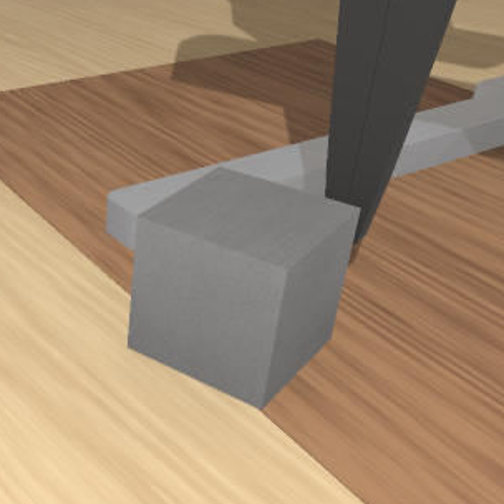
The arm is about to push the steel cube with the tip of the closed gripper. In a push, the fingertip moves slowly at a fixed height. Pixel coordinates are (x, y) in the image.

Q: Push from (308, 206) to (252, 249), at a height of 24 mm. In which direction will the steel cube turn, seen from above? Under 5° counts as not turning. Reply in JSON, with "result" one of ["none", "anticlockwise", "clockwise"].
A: {"result": "none"}
